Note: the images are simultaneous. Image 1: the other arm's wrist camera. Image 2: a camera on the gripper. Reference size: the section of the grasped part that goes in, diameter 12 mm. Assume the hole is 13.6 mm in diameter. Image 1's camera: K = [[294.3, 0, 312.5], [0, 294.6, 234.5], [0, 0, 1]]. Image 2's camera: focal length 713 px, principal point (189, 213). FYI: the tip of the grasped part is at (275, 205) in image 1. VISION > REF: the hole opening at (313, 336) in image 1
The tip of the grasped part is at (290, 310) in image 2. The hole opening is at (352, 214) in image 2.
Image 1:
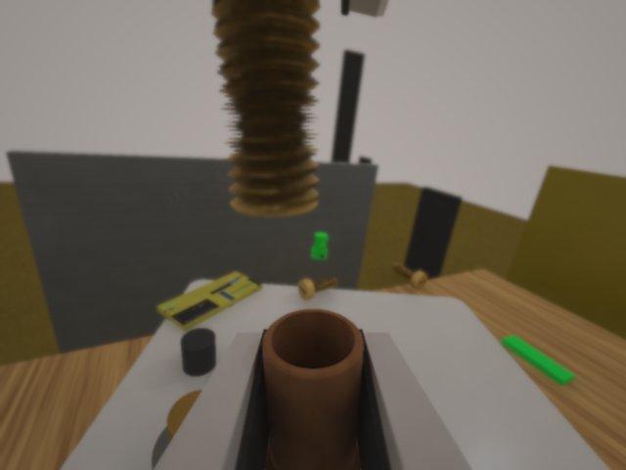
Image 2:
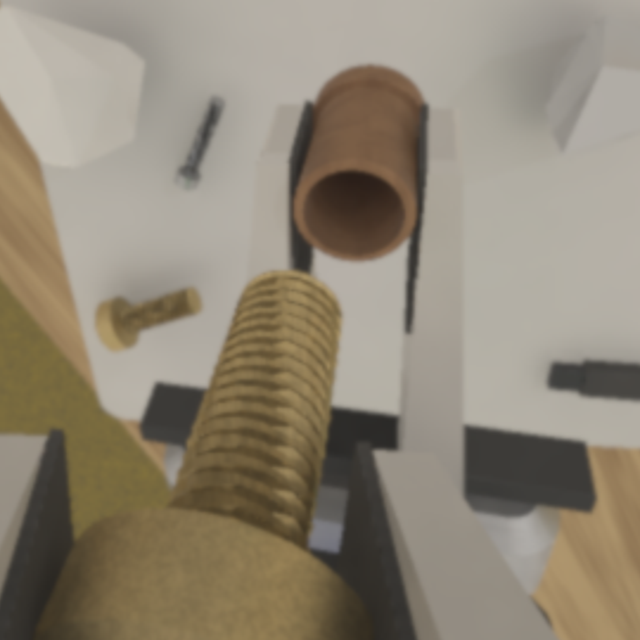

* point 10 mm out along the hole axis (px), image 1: (313, 282)
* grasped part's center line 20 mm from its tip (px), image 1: (267, 32)
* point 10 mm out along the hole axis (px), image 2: (346, 255)
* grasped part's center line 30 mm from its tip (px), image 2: (231, 551)
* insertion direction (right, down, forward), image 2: [0.27, -0.52, 0.81]
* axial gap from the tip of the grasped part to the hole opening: 22 mm
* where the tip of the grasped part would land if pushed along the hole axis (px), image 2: (314, 210)
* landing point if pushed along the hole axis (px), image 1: (281, 335)
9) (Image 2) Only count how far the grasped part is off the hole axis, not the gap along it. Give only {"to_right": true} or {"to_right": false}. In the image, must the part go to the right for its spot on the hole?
{"to_right": true}
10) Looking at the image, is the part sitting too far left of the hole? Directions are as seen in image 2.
Yes
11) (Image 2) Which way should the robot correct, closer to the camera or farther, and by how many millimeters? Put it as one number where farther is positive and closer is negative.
-1 mm
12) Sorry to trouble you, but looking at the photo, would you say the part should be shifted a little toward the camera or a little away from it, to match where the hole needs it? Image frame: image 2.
toward
